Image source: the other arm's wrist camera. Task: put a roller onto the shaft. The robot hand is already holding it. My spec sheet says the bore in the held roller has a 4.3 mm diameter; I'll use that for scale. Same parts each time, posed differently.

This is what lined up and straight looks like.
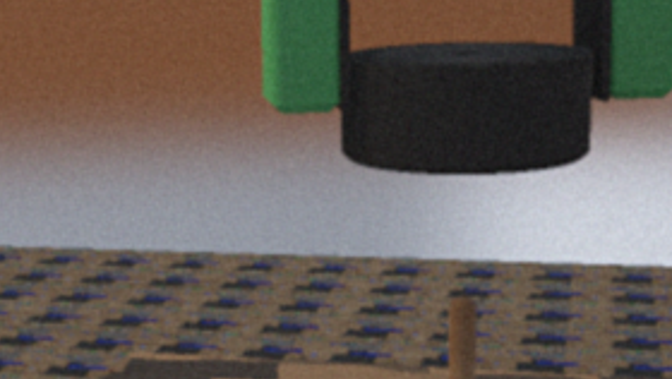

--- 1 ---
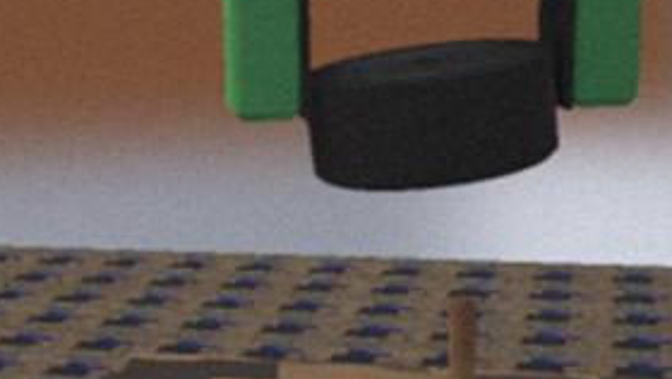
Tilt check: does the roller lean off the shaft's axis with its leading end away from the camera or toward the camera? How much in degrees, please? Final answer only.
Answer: away, 3°
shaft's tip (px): (462, 298)
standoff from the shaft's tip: 1.90 cm
